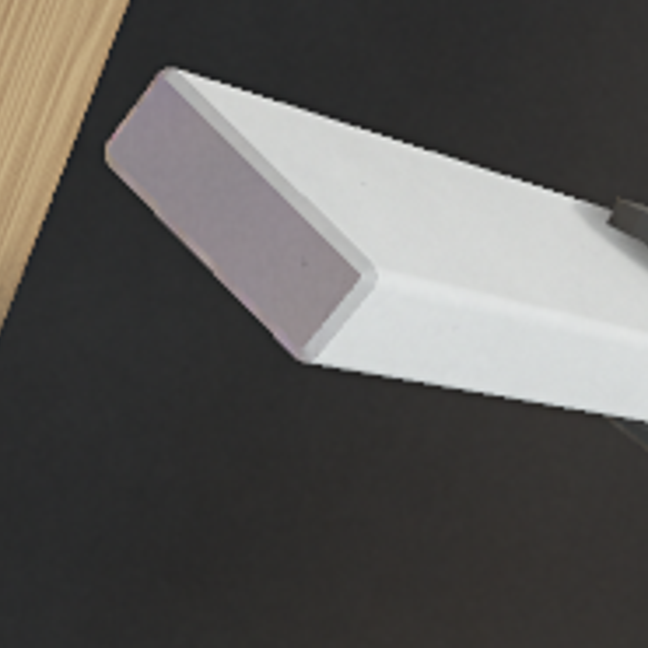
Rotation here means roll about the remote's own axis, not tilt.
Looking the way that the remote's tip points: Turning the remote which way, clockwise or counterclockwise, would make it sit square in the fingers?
Clockwise
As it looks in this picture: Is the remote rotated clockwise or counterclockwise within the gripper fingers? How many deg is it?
17.5° clockwise
